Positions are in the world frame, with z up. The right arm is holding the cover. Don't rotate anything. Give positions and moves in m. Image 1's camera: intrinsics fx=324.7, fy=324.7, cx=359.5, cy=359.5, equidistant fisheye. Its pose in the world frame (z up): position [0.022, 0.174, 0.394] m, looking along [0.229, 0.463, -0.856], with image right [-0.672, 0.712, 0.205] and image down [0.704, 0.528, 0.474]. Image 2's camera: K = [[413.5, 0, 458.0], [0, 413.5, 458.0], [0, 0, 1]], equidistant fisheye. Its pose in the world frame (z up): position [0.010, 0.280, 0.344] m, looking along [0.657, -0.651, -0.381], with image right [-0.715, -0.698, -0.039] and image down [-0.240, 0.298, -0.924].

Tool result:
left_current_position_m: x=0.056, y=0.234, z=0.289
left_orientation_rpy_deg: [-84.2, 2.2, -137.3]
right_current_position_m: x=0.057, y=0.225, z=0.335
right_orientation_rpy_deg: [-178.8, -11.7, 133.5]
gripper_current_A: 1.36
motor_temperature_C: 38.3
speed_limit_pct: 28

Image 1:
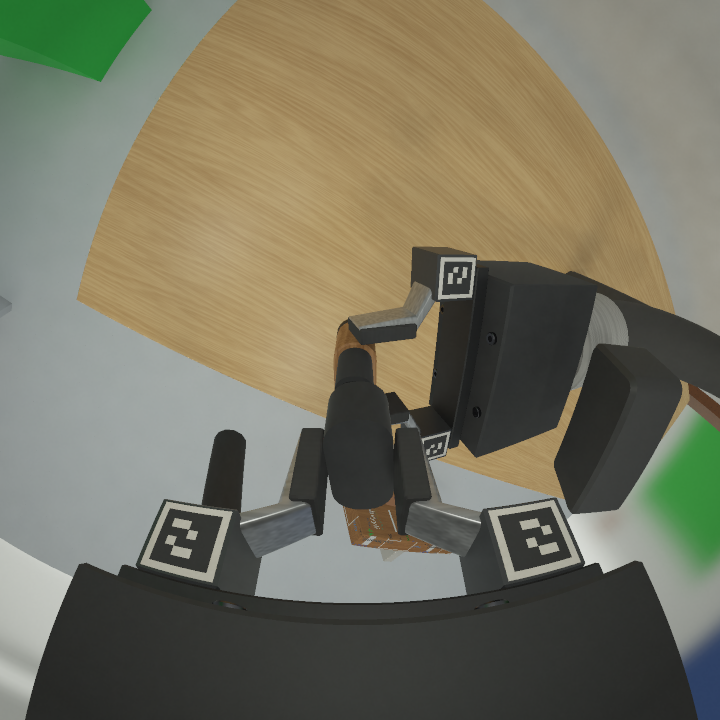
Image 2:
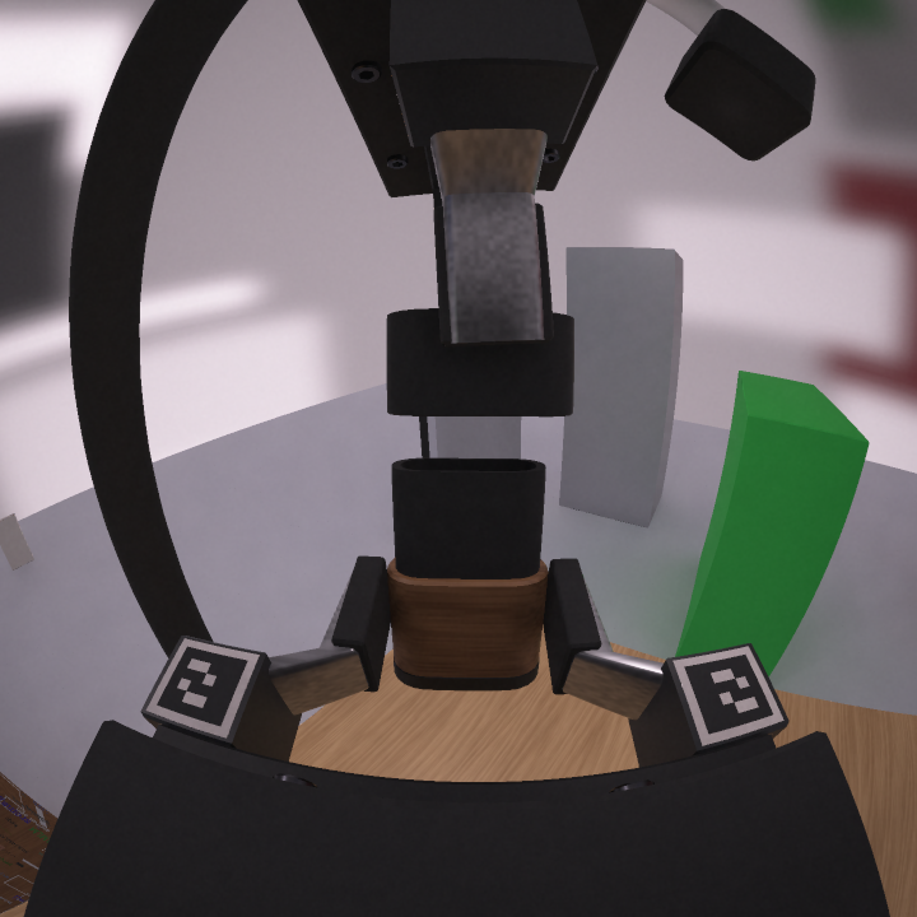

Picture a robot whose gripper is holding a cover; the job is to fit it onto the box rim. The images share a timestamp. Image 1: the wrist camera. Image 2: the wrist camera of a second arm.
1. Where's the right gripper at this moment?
x=0.057, y=0.225, z=0.335

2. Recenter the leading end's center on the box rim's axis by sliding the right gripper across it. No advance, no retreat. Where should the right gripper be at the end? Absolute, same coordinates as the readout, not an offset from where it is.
x=0.060, y=0.225, z=0.335

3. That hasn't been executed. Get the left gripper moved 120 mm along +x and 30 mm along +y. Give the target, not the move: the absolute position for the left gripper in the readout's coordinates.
x=0.176, y=0.264, z=0.289
